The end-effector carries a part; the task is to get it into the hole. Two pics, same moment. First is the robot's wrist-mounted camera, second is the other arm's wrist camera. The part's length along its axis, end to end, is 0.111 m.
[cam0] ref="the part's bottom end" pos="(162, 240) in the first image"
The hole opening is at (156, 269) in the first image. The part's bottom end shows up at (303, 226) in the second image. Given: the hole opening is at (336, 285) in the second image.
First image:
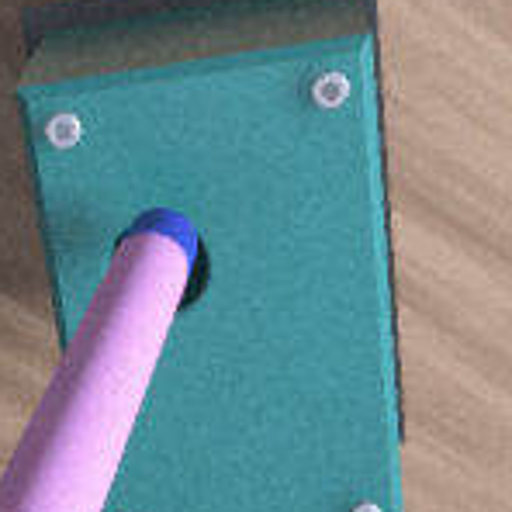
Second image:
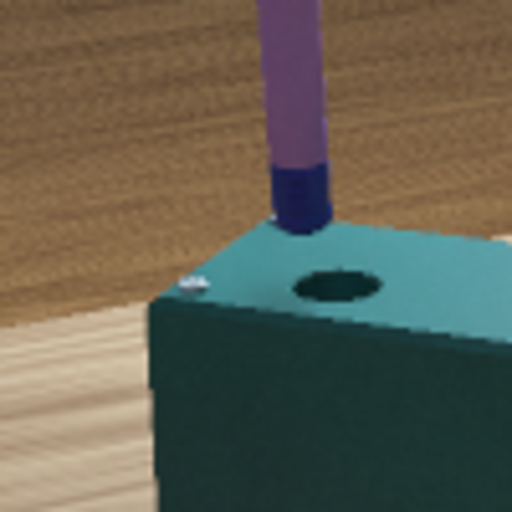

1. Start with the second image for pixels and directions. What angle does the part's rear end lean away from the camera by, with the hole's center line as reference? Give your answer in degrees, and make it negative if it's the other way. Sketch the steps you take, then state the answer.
If it were straight, the part would be seen about 72° from end-on
It's seen about 66° from end-on
Its rear end leans 72 - 66 = 6° nearer to the camera, so its leading end points further from the camera
Answer: -6
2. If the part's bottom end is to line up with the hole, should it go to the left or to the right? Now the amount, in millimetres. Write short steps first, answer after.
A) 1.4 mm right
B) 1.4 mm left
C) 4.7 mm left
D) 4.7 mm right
Leading end at (303, 226), hole at (336, 285)
Gap along the axis ≈ 8.2 mm
Pushed straight in, it lands at (304, 277)
Its miss has a component of 31.1 px to the left
Scale that way ≈ 6.58 px/mm
Offset = 31.1 / 6.58 = 4.7 mm
Answer: D
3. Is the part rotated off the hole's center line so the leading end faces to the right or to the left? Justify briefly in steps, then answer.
Leading end at (303, 226)
30 mm back along its center line: (290, 35)
If it were straight, that would be at (298, 29)
The difference has a component of 7.8 px to the left
At about 6.89 px/mm, that's 7.8 / 6.89 = 1.1 mm
Its rear end leans asin(1.1 / 30) = 2° that way, so its leading end points to the right
Answer: Right
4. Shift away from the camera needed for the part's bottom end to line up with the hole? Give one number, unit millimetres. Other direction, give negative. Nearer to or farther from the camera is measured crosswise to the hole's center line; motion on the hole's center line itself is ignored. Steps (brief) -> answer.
The second image: leading end at (303, 226), hole at (336, 285)
The first image: leading end at (162, 240), hole at (156, 269)
Let g be the gap along the axis, d the offset away from the second image's camera, and s the offset to the right in the second image
s ≈ -4.7 mm
In the second image it looks 9.1 mm out along the axis: 0.94 g + 0.34 d = 9.1
In the first image it looks 0.3 mm across the axis (right is positive): 0.77 d + 0.63 s = 0.3
Solving: g = 8.1 mm, d = 4.2 mm
Answer: -4.2
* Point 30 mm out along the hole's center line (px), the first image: (145, 351)
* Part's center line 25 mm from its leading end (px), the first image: (131, 311)
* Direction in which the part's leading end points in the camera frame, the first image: [0.20, -0.49, 0.85]
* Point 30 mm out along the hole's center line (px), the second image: (332, 91)
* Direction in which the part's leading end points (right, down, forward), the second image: [0.07, 0.86, 0.51]
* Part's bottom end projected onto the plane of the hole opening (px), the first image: (164, 221)
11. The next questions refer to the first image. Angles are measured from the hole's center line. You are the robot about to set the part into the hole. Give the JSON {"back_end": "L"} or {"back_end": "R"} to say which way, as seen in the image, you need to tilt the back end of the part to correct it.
{"back_end": "R"}
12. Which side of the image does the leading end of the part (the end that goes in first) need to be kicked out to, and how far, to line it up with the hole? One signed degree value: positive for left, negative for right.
5°
